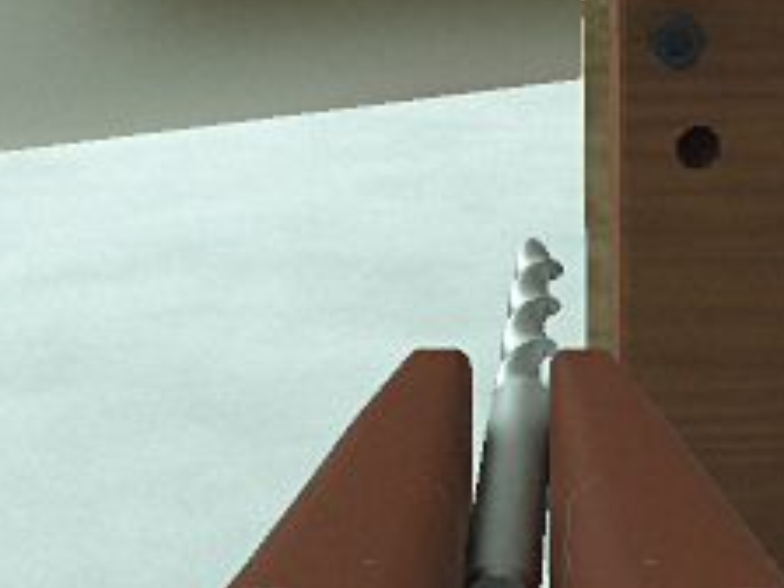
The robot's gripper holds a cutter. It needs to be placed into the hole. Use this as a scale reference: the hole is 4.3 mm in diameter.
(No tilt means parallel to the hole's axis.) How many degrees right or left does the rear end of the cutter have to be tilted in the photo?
3° right.
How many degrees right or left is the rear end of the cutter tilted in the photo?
3° left.
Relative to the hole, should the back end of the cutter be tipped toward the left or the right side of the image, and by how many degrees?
Toward the right side, 3 degrees
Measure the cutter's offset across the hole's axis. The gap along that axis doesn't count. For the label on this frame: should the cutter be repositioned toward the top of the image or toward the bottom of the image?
Top
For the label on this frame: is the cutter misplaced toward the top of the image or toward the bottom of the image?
Bottom
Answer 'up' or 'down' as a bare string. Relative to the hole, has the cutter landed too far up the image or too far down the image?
down
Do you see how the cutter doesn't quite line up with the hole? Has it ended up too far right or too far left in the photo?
It's ended up too far left.
